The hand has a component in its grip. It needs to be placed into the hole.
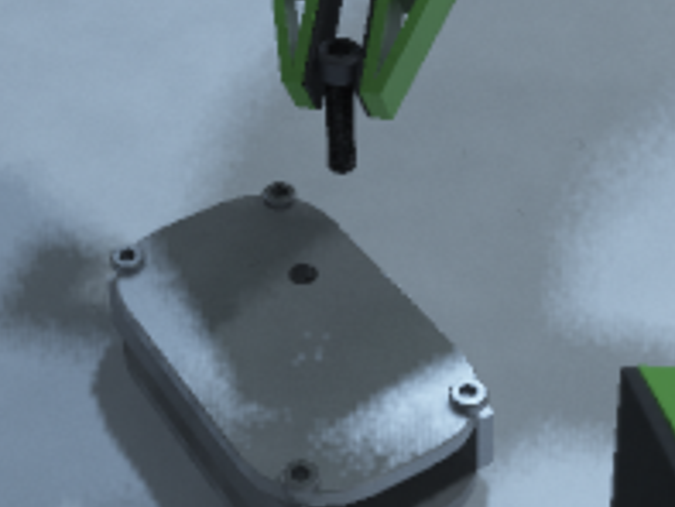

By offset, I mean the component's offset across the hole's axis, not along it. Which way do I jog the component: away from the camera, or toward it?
toward
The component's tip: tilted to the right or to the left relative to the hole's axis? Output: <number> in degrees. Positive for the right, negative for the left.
-1
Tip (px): [341, 165]
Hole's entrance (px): [302, 274]
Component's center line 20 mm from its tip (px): [339, 70]
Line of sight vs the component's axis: 50°
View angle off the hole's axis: 48°
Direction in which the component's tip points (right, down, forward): [0.06, 0.87, 0.49]
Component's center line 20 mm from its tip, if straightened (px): [338, 69]
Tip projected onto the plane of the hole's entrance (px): [344, 256]
